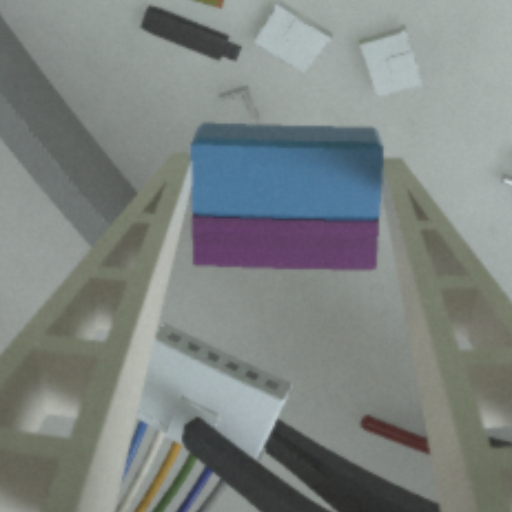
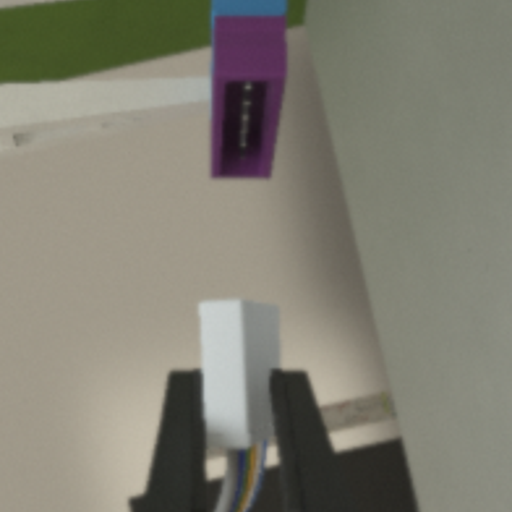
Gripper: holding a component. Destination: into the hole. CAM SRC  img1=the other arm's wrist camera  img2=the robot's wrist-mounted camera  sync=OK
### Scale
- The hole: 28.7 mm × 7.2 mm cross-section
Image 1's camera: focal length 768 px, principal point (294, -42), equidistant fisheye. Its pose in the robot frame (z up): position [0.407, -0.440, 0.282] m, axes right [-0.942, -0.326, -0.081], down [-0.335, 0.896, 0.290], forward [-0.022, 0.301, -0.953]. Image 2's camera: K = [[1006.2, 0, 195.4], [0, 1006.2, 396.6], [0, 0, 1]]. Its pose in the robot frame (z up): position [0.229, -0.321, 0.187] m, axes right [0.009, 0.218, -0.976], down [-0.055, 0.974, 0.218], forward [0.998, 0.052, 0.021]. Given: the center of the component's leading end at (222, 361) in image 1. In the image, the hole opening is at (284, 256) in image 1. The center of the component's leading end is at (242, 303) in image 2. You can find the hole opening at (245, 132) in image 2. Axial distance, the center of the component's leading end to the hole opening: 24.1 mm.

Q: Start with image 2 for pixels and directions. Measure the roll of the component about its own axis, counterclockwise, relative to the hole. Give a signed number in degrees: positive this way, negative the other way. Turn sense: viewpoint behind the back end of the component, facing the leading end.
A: 16
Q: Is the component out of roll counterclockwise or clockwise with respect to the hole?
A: counterclockwise
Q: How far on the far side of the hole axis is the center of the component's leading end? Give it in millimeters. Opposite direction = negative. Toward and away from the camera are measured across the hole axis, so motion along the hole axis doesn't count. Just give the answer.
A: 11
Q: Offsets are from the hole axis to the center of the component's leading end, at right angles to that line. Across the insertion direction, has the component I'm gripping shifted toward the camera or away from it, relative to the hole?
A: It has shifted away from the camera.
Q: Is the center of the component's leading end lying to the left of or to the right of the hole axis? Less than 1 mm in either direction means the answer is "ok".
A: ok
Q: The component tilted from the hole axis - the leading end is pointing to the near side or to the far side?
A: near side
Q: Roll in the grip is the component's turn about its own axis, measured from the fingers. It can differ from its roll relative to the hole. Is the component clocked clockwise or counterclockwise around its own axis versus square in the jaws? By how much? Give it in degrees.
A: 16° counterclockwise
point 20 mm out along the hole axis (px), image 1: (282, 346)
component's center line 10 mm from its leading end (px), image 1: (208, 396)
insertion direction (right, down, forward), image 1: [0.03, -1.00, -0.08]
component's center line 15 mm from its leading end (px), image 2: (246, 396)
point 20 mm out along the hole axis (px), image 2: (245, 251)
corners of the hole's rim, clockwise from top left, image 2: (224, 81), (275, 81), (262, 176), (219, 176)
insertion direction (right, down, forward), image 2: [0.01, -0.97, 0.26]
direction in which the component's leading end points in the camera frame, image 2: [-0.05, -1.00, -0.04]
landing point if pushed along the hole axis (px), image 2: (241, 167)
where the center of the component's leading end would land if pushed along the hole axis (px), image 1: (221, 254)
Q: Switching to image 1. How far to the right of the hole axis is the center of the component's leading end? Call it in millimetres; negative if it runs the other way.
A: -11
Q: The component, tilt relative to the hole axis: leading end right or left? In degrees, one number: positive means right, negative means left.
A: 17
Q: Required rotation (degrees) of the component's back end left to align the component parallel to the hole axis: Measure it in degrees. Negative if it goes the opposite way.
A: -17
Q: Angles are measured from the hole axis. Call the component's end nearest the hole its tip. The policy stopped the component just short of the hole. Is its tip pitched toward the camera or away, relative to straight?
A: Its tip is pitched toward the camera.
